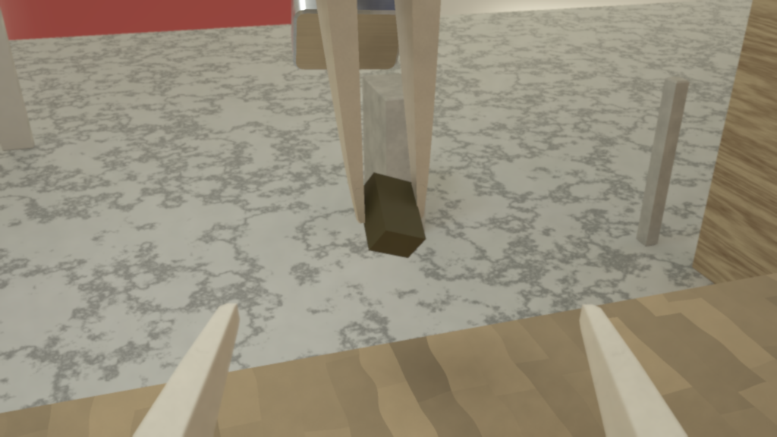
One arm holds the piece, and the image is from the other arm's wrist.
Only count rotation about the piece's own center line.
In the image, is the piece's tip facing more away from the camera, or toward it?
Toward

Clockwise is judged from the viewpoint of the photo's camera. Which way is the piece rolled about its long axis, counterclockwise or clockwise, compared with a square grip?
Clockwise
